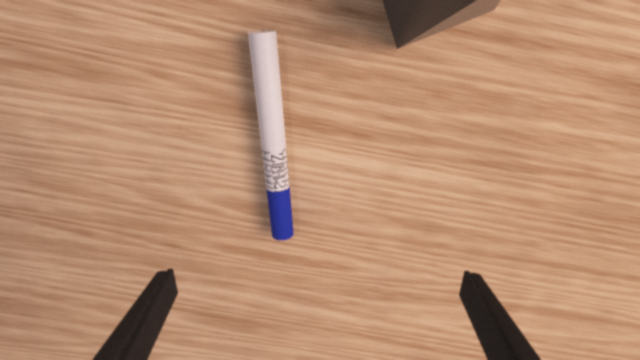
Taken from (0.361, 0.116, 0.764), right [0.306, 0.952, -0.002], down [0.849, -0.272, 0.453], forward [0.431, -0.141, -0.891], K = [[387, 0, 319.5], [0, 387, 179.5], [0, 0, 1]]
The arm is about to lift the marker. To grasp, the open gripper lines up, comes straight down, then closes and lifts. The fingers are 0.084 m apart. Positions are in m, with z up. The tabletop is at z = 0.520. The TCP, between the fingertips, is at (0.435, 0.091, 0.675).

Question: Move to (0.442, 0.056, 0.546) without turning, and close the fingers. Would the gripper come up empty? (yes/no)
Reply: yes

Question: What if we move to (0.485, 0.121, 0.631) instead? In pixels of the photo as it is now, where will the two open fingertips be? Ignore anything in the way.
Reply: (322, 279) and (512, 280)

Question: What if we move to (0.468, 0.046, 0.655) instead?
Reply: (128, 332) and (341, 334)

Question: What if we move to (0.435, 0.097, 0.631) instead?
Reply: (227, 200) and (440, 201)

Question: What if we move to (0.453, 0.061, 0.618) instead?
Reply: (177, 239) and (361, 240)

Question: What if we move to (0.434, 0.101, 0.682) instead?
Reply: (199, 284) and (503, 287)

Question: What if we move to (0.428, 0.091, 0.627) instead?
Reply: (207, 183) and (419, 185)
